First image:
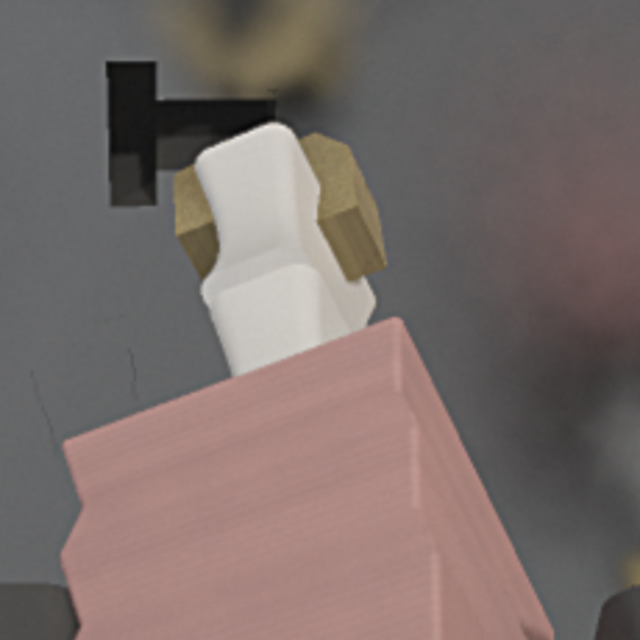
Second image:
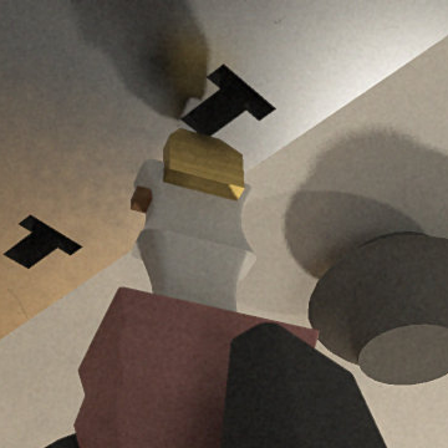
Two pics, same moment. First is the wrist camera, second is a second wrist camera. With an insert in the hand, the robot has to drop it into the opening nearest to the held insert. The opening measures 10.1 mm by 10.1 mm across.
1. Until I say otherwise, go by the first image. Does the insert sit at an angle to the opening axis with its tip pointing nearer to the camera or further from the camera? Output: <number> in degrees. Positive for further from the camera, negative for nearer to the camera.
0

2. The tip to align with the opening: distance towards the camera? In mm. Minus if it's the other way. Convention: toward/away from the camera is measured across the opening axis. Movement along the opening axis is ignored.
0.5

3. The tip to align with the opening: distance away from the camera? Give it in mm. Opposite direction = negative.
-0.5

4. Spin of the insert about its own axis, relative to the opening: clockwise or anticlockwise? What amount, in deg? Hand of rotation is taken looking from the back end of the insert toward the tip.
25° anticlockwise

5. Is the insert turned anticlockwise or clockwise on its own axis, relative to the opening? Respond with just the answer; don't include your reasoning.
Anticlockwise

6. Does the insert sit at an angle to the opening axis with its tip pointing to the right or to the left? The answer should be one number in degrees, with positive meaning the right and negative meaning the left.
0
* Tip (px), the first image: (280, 167)
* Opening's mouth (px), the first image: (191, 135)
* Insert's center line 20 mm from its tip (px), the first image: (303, 383)
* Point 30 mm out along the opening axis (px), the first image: (208, 467)
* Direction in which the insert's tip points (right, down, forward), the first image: [-0.02, -0.71, 0.70]
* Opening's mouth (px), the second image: (221, 108)
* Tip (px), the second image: (192, 148)
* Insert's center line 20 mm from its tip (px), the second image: (194, 266)
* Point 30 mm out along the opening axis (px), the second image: (228, 291)
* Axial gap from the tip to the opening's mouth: 3.5 mm
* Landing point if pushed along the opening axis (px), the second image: (192, 130)
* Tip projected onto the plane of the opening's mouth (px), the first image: (277, 135)
